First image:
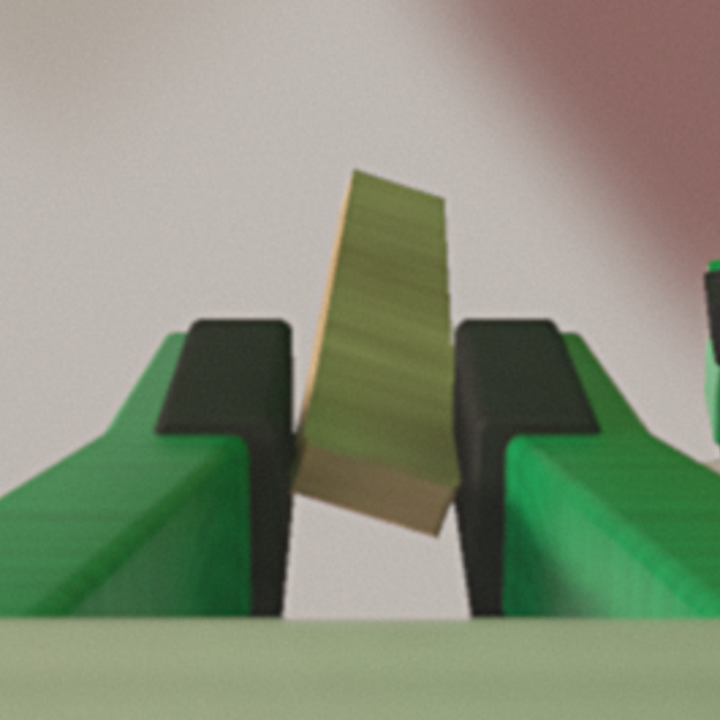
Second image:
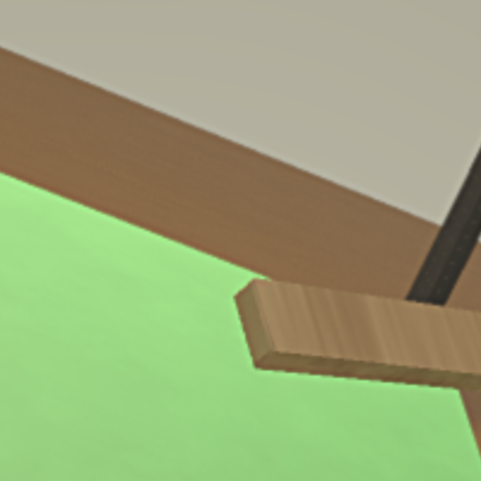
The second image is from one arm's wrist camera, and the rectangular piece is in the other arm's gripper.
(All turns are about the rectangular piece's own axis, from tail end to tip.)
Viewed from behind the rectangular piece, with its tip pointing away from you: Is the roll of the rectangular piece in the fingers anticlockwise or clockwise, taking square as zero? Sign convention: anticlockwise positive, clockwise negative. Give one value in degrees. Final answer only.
-18

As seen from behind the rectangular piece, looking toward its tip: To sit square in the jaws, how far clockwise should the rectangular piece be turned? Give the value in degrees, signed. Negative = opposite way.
-18
